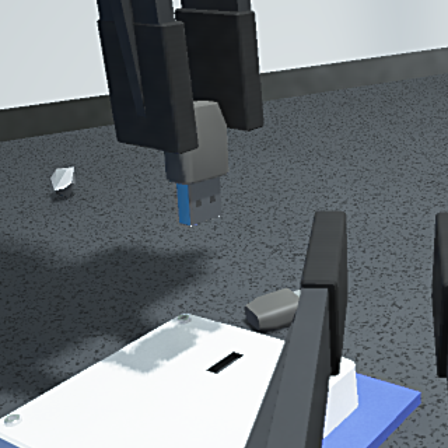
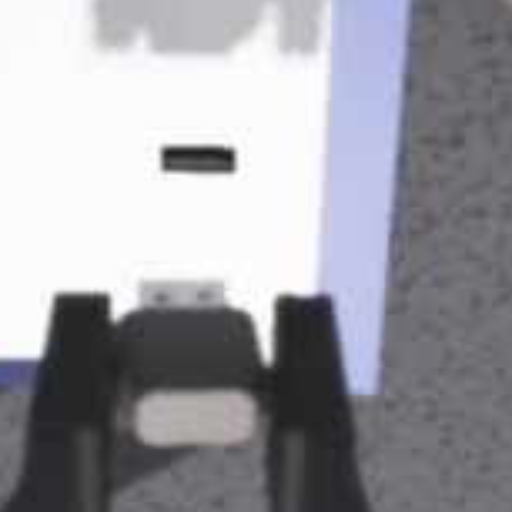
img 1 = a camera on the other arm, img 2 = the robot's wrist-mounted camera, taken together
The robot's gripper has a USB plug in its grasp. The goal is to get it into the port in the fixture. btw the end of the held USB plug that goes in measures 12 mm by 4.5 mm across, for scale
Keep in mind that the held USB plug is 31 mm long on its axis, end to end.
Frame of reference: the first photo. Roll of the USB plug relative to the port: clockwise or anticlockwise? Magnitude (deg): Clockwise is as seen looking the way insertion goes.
0 deg
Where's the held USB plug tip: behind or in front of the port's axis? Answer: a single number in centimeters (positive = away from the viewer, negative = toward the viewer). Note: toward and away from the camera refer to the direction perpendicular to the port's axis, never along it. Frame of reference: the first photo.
-0.22
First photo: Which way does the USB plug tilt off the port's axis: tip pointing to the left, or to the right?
Left
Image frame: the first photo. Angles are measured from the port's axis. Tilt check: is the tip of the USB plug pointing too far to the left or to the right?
left
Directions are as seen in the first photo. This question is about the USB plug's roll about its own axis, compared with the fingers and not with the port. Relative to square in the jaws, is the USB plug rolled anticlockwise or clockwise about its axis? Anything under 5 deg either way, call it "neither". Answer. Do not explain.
neither
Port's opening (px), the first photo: (225, 362)
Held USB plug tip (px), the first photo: (200, 219)
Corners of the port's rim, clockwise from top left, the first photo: (204, 370), (233, 351), (245, 354), (217, 374)
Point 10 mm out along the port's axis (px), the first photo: (220, 333)
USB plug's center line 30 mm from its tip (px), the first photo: (194, 108)
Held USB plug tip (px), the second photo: (179, 292)
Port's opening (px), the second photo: (198, 159)
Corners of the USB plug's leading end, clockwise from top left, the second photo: (133, 277), (225, 275), (224, 306), (133, 308)
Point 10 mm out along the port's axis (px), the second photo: (196, 181)
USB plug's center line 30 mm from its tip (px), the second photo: (195, 413)
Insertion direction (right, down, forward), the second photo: [0.04, -0.50, 0.87]
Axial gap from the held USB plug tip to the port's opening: 4.71 cm
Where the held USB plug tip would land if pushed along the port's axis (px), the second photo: (189, 169)
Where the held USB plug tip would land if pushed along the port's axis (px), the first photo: (226, 366)
